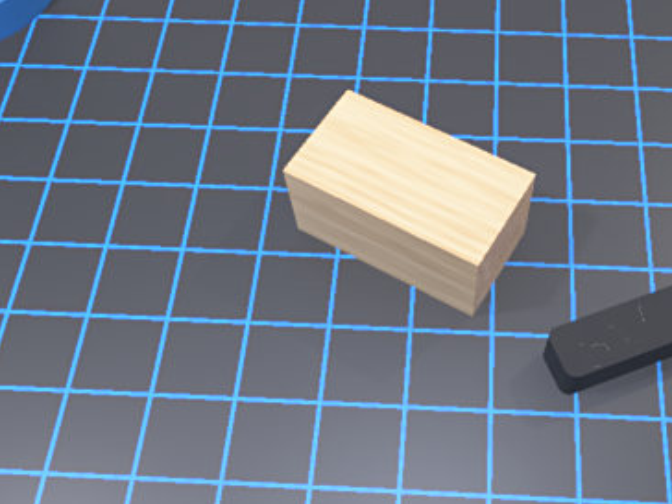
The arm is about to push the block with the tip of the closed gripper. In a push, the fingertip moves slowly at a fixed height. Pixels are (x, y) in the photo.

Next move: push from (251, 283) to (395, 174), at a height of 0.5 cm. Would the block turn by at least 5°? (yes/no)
yes
